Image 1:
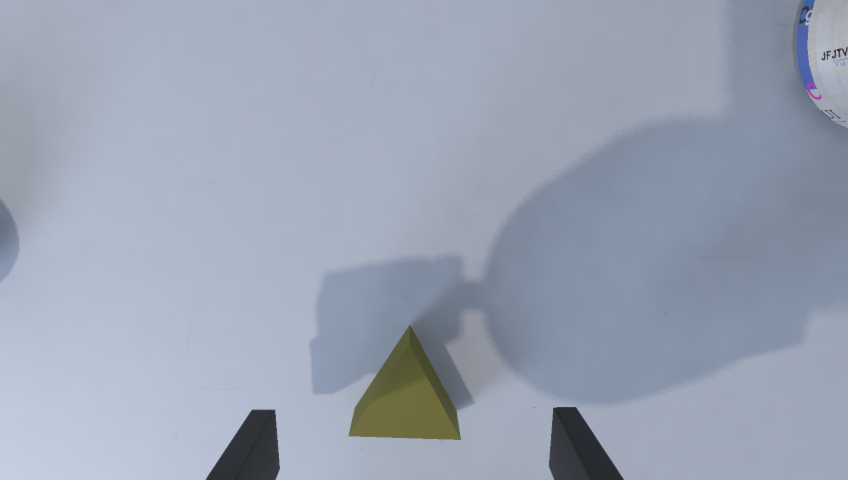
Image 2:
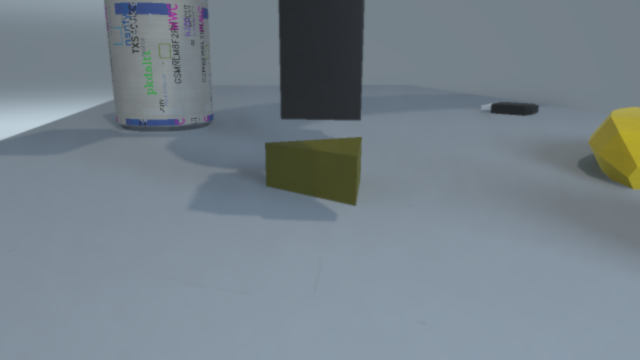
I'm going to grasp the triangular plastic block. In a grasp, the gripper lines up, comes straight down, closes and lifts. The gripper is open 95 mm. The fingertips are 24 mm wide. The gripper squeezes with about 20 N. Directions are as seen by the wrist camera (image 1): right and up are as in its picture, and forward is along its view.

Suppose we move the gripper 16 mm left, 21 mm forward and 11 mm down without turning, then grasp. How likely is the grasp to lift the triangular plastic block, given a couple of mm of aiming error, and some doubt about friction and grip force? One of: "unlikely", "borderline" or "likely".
borderline

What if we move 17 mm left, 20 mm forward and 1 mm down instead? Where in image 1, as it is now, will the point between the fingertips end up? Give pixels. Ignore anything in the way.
(373, 418)

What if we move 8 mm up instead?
(415, 416)

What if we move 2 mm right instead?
(419, 438)
